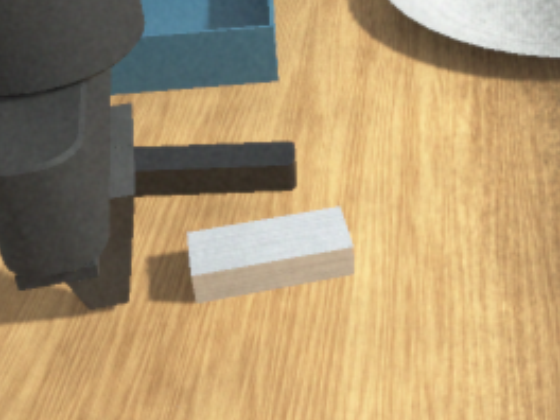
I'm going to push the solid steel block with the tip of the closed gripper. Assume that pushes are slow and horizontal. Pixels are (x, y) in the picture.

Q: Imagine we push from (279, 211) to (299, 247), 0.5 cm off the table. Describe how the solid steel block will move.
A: It slides, and turns clockwise by about 15° (seen from above).
